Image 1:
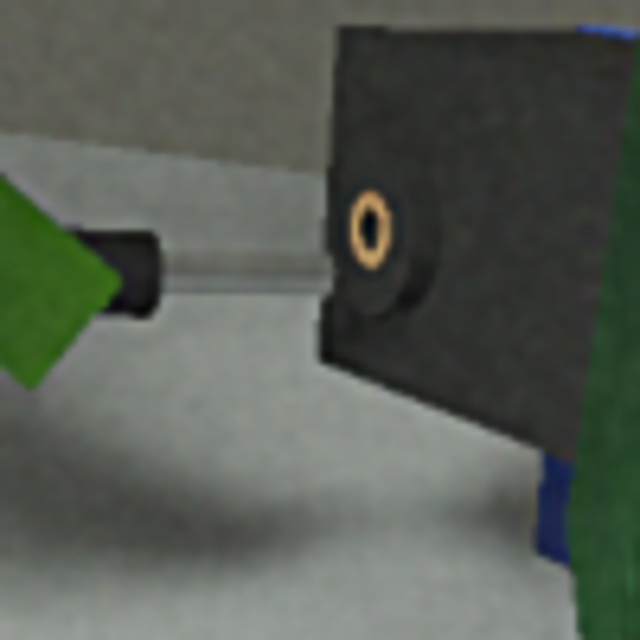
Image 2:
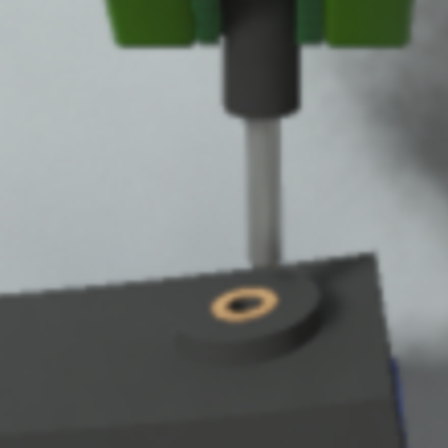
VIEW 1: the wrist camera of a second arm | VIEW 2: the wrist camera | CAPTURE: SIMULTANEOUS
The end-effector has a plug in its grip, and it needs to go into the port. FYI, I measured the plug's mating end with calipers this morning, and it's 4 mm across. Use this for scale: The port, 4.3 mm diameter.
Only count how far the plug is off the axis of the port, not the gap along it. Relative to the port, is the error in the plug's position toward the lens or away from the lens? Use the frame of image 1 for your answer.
Away from the lens
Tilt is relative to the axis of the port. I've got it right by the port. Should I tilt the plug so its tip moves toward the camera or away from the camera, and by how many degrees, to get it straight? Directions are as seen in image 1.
Tip away from the camera, 8°
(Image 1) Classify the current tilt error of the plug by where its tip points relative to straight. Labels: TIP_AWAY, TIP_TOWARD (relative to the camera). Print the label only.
TIP_TOWARD
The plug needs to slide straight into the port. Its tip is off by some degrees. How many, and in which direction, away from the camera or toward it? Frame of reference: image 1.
8 degrees, toward the camera.
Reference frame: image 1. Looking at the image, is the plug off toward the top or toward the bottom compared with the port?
It's off toward the bottom of the image.
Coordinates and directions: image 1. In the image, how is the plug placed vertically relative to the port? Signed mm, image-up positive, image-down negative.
-4.2 mm
